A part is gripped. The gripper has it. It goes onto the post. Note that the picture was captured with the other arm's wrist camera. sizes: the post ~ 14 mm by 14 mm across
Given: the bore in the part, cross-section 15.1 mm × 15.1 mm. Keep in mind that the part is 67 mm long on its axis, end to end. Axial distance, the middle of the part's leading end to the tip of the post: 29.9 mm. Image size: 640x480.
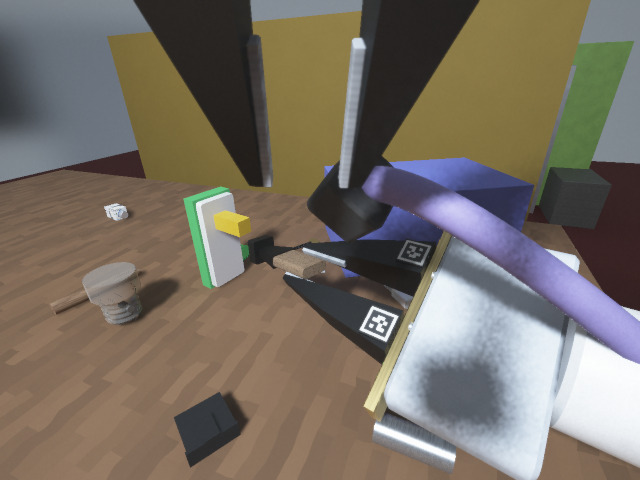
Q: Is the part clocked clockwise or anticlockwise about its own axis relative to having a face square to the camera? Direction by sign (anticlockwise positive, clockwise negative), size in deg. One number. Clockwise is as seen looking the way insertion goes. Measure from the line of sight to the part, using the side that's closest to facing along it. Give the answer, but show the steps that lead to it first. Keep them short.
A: Across its leading end, its midline runs from [257, 237] to [259, 258]
Square to the camera, that would run from [263, 237] to [254, 259]
So it's rolled about 34° anticlockwise
Answer: +34

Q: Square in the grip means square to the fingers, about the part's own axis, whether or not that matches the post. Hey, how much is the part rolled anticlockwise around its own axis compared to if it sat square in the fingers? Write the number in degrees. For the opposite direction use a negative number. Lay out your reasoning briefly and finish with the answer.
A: Across its leading end, its midline runs from [257, 237] to [259, 258]
Square in the fingers, that would run from [252, 240] to [264, 255]
So it's rolled about 32° clockwise
Answer: -32

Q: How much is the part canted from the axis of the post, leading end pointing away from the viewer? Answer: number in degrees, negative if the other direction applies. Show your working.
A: If it were straight, the part would be seen about 49° from end-on
It's seen about 37° from end-on
Its tail end leans 49 - 37 = 12° toward the viewer, so its leading end points away from the viewer
Answer: +12

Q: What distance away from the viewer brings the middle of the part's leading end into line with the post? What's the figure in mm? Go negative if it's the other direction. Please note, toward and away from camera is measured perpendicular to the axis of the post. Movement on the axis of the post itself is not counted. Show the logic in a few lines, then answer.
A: Leading end at [258, 248], post at [244, 227]
Gap along the axis ≈ 29.9 mm
Pushed straight on, it lands at [234, 239]
Its miss has a component of 6.0 px toward the viewer
Scale that way ≈ 0.83 px/mm
Offset = 6.0 / 0.83 = 7.2 mm
Answer: +7.2

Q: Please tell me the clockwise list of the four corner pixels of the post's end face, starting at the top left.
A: [237, 222], [249, 217], [251, 231], [239, 237]

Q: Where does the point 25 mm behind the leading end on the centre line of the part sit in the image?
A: [277, 255]

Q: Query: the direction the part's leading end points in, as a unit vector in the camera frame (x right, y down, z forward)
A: [-0.70, -0.20, 0.68]

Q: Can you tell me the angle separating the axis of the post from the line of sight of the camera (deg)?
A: 45

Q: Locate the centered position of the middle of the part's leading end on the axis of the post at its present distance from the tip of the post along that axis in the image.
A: [269, 235]

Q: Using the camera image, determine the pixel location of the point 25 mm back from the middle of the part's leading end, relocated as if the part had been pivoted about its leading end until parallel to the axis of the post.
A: [281, 256]
